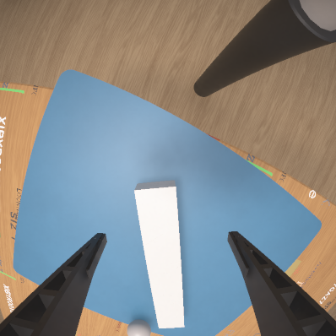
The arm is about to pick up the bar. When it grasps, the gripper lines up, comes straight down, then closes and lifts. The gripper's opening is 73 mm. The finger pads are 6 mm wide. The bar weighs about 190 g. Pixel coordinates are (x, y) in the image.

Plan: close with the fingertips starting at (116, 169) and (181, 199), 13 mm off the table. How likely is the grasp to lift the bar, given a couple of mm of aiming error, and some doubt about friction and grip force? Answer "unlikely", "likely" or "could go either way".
unlikely
